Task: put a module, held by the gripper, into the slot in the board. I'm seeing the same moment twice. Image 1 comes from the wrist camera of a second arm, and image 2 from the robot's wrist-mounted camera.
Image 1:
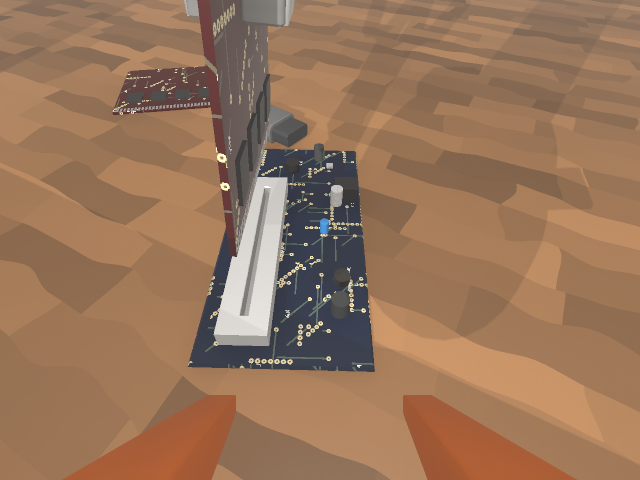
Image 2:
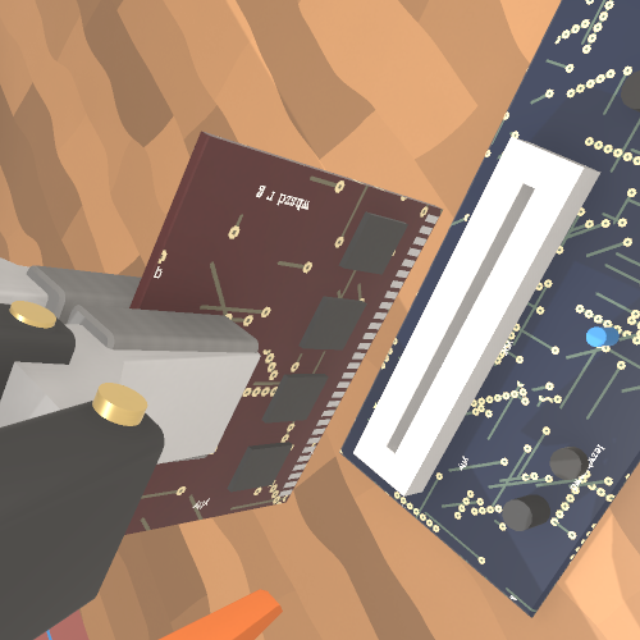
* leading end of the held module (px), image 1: (253, 181)
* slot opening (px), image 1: (257, 240)
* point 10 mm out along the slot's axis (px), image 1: (254, 221)
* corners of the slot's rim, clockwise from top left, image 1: (264, 187), (270, 187), (248, 315), (239, 314)
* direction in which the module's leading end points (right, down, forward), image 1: [-0.09, 0.73, 0.68]
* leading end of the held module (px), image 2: (356, 364)
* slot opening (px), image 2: (454, 328)
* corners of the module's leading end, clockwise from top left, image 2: (433, 211), (441, 215), (289, 498), (283, 493)
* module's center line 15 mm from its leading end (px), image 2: (307, 364)
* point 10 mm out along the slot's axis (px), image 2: (426, 328)
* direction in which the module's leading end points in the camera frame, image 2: [0.68, 0.00, 0.73]
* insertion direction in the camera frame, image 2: [0.75, -0.04, 0.66]
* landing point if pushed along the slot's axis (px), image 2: (454, 359)
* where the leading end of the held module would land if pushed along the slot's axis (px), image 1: (264, 252)

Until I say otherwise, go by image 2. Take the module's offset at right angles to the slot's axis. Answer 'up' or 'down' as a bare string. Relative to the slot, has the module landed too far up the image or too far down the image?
down

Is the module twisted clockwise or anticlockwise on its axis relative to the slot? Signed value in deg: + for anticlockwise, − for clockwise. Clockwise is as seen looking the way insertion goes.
0

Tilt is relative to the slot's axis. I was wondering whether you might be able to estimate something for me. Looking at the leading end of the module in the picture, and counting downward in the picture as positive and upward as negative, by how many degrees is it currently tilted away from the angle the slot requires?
+2°

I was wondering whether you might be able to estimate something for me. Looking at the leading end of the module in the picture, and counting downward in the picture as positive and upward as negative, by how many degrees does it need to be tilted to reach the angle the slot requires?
-2°

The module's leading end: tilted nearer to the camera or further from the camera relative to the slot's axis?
further

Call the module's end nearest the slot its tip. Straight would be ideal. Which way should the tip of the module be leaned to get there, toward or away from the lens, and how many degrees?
Toward the lens, 6°

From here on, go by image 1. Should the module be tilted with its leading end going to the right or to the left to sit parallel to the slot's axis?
right
